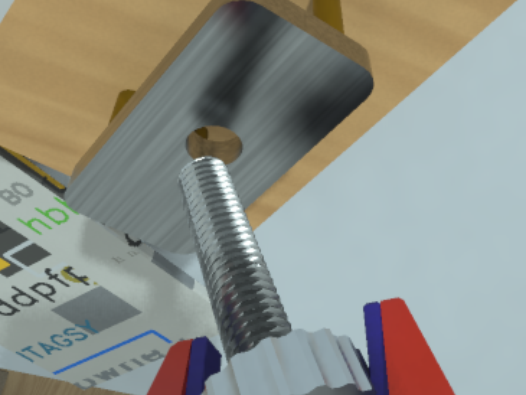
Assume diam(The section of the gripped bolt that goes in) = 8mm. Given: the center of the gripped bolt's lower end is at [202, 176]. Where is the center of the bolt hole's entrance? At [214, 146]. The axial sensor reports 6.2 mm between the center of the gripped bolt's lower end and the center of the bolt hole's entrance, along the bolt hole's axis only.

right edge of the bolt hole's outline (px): [242, 149]
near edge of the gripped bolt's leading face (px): [203, 155]
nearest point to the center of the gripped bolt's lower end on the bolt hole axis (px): [209, 177]
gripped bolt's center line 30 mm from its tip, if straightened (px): [171, 391]
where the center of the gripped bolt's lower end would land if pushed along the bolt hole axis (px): [207, 145]
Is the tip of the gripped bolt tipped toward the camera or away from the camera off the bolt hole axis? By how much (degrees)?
away, 12°
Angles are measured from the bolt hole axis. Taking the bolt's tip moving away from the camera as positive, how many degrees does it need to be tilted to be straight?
-12°
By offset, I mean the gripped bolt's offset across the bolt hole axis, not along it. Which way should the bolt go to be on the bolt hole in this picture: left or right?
right
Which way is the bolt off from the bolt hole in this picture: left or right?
left
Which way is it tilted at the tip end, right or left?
left
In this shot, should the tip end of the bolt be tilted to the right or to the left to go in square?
It should be tilted to the right.
